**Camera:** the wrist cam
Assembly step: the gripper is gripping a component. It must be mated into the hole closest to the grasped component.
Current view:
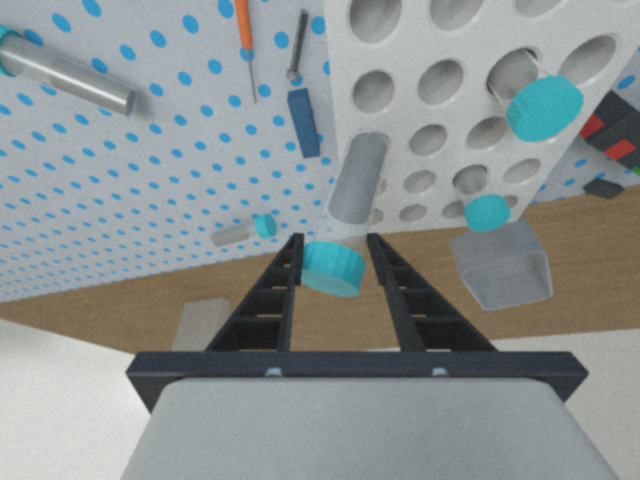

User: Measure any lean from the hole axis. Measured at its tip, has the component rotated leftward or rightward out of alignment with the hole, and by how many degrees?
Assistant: Rightward, 20°
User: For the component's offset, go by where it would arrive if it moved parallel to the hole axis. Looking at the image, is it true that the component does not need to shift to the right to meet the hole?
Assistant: No
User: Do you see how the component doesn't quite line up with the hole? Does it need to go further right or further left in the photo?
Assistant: It needs to go further right.
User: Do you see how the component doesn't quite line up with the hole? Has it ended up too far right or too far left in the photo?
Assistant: It's ended up too far left.
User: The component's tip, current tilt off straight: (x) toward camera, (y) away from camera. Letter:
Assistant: x
